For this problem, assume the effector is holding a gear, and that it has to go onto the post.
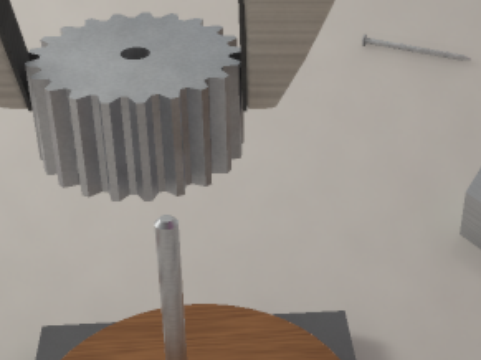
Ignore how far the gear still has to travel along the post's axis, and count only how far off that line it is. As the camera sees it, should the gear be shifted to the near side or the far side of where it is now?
the far side

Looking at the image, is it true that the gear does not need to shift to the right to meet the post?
No

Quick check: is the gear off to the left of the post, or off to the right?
It's off to the left.
